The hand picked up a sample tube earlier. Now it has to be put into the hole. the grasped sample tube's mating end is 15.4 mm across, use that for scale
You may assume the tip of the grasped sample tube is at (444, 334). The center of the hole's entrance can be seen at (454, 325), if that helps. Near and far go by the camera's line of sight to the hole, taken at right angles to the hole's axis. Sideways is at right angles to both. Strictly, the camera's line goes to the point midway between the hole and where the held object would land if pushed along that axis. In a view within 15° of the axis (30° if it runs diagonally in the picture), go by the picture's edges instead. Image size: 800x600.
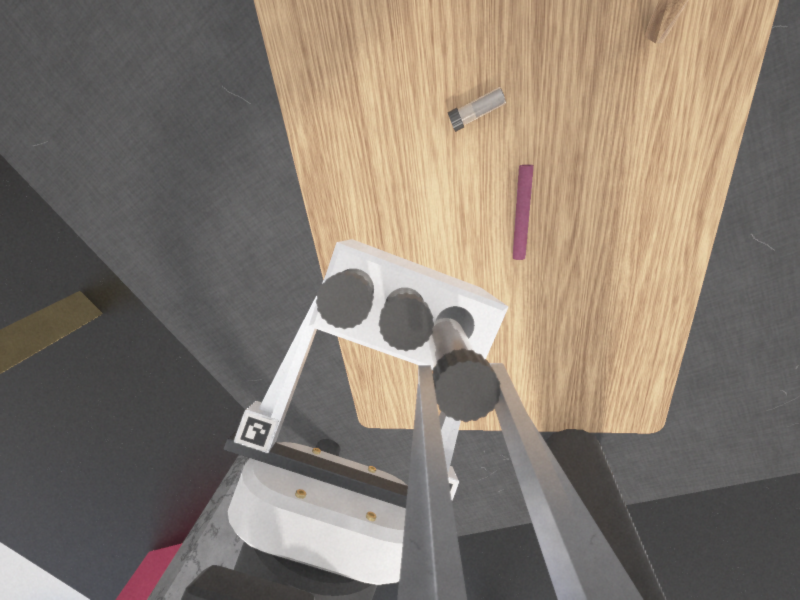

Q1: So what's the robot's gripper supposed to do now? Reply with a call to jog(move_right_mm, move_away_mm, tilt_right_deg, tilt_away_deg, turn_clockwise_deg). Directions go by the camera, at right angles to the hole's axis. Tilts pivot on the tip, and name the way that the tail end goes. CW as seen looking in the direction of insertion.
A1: jog(5.5, -0.9, 1, -2, 0)
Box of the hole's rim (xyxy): [434, 306, 474, 345]
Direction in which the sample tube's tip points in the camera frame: [-0.01, -0.23, 0.97]
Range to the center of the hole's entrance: 15.7 cm
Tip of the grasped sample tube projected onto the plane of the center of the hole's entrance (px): (444, 333)
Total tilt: 2°
